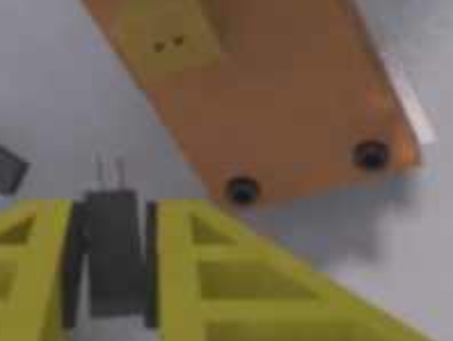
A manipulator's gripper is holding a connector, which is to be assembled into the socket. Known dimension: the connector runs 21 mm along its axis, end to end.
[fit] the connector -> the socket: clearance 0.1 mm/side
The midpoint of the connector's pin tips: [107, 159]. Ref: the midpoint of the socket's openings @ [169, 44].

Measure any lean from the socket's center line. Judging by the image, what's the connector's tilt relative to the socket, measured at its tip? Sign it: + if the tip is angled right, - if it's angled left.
-9.8°
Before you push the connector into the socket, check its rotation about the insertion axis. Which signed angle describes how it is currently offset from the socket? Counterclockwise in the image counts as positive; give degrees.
-27.0°
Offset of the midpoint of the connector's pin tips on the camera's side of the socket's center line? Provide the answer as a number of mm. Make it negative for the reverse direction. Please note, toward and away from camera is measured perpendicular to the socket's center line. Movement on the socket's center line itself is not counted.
-12.9
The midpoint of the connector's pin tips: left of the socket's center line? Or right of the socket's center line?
left
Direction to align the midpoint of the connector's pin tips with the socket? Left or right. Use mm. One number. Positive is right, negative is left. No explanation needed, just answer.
+5.4
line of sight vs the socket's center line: 39.4°
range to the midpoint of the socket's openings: 12.4 cm
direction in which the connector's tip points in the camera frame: [-0.08, -0.65, 0.75]
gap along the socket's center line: 7.7 mm
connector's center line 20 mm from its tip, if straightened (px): [85, 294]
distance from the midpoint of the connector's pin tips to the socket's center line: 14.0 mm
